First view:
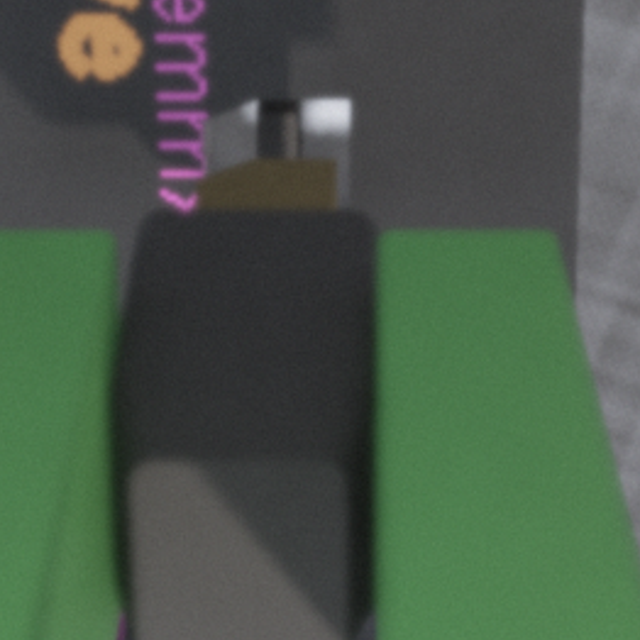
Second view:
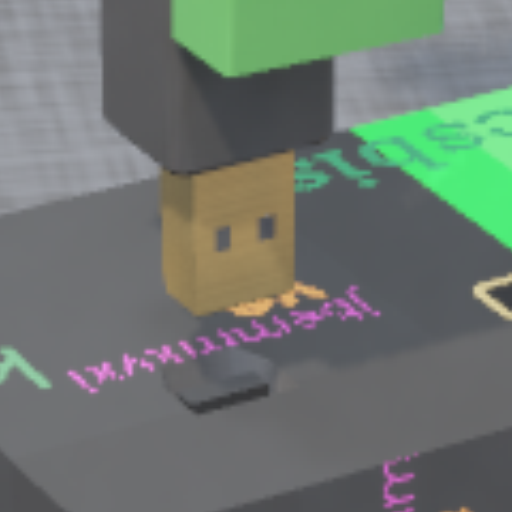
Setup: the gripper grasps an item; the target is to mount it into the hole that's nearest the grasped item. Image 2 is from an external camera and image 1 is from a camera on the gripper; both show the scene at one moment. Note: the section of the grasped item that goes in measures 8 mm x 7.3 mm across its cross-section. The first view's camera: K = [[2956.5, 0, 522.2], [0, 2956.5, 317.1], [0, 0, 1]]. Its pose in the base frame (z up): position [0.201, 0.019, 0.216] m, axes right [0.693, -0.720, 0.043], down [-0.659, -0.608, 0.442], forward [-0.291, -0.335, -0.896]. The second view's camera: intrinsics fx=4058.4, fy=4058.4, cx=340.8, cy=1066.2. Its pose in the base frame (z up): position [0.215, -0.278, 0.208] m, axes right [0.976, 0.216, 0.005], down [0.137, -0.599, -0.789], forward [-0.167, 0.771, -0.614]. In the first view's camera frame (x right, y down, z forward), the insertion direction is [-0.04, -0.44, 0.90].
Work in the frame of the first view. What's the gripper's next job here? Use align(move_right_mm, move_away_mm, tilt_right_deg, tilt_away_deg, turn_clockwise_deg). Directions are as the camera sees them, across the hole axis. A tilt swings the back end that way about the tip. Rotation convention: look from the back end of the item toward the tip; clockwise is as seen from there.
align(0.2, 0.1, 0, 0, 0)
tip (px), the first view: (268, 226)
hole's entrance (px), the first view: (276, 172)
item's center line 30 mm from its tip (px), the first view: (245, 509)
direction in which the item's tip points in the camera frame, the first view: [-0.04, -0.44, 0.90]
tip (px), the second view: (220, 285)
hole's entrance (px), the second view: (222, 377)
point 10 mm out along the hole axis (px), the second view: (220, 253)
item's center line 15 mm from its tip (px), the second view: (217, 90)
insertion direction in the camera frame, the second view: [-0.01, 0.79, 0.61]
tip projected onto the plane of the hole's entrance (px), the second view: (222, 376)
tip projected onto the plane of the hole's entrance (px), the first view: (272, 171)
